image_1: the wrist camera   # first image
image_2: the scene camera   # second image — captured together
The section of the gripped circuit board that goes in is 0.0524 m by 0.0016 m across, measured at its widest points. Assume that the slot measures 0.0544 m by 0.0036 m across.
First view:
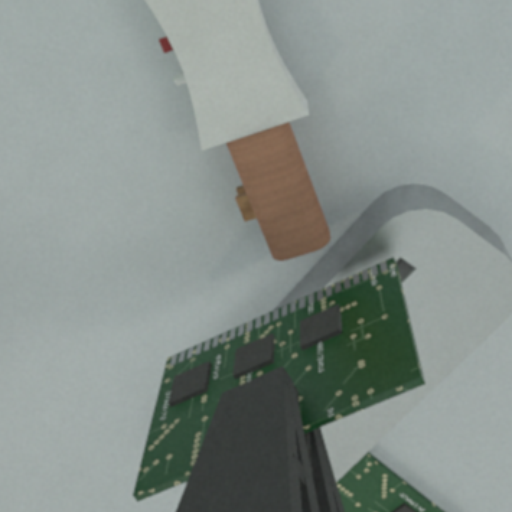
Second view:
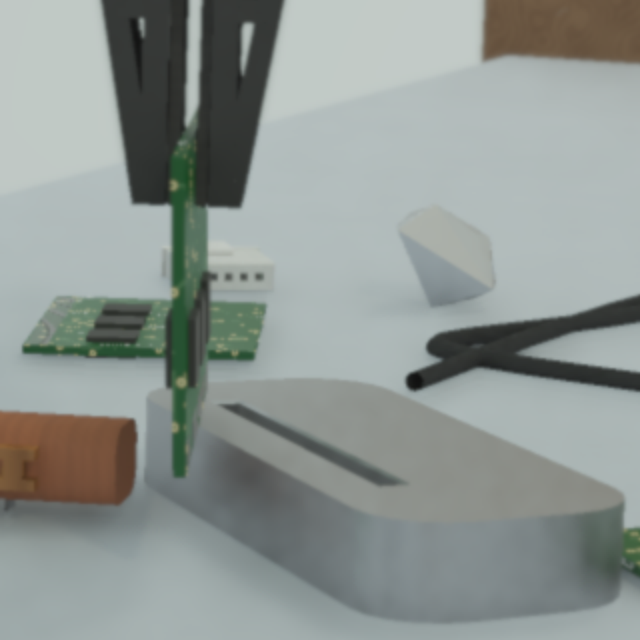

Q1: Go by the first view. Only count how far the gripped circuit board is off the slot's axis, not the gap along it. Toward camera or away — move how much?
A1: 12 mm away from the camera.
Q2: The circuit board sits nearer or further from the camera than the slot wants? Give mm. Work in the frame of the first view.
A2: Nearer, 12 mm.
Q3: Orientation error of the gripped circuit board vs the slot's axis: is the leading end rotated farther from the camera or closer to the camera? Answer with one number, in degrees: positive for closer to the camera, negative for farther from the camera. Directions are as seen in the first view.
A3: -1
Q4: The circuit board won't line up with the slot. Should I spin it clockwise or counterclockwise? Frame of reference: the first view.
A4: Spin it 24° counterclockwise.
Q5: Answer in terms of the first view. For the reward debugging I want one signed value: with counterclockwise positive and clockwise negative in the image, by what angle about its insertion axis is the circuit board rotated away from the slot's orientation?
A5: -24°
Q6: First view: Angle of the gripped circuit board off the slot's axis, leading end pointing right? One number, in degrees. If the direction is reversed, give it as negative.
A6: 2
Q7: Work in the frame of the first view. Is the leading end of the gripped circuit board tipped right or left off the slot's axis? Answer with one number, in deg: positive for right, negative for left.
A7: 2
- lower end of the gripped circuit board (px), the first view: [278, 311]
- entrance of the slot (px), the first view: [322, 352]
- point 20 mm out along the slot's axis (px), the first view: [328, 417]
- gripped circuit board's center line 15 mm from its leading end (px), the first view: [277, 355]
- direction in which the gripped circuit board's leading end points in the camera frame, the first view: [0.03, -0.35, 0.94]
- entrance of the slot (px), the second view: [305, 440]
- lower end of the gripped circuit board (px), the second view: [191, 430]
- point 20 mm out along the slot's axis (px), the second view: [310, 287]
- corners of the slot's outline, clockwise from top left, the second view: [214, 401], [239, 400], [407, 483], [380, 485]
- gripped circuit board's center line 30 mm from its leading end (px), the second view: [190, 196]
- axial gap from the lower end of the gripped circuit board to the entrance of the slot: 2 mm
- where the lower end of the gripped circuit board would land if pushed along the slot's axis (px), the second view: [191, 442]
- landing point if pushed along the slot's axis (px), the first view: [278, 307]
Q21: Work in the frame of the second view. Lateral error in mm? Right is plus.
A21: -14 mm
